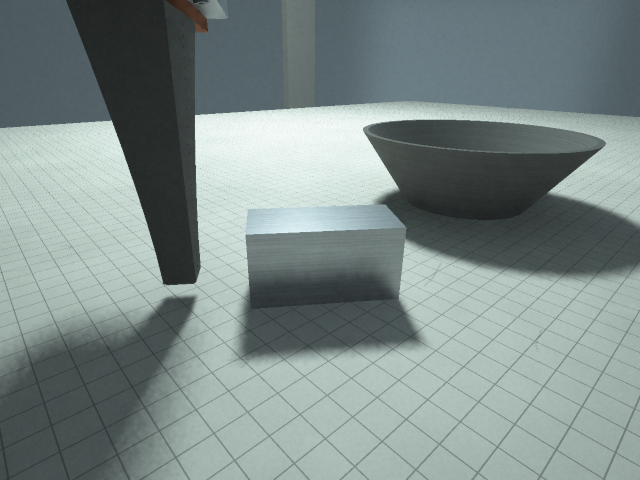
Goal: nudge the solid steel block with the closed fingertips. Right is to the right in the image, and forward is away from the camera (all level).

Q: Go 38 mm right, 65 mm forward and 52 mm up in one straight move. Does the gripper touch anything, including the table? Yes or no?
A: No
